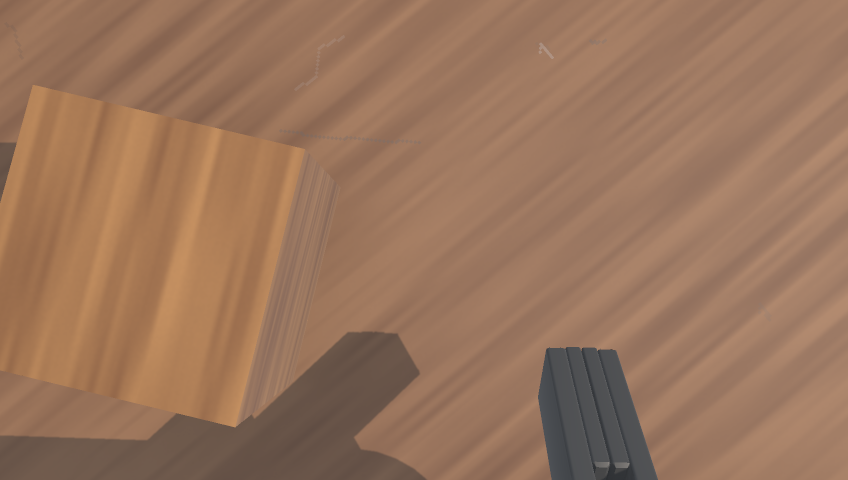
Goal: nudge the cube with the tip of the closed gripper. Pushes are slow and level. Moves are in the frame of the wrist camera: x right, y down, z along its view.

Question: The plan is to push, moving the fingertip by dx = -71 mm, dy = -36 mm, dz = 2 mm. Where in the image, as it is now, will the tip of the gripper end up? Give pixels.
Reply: [166, 161]

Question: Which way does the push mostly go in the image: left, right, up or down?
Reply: left

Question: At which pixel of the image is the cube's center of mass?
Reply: [184, 257]

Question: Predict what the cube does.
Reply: It slides, and turns counterclockwise by about 30° (seen from above).
